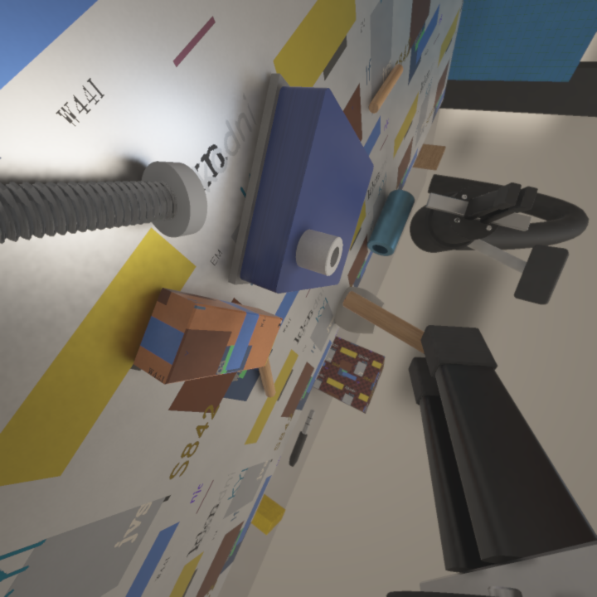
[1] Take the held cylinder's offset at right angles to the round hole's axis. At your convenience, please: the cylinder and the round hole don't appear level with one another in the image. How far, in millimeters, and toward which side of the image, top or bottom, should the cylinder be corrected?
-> Toward the top, 15 mm

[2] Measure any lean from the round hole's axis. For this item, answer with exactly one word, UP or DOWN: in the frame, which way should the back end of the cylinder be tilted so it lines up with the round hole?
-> UP

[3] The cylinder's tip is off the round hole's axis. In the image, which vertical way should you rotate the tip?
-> Down

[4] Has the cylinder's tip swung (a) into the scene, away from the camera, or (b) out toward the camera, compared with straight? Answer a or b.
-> b

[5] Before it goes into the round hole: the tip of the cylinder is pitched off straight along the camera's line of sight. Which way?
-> Toward the lens
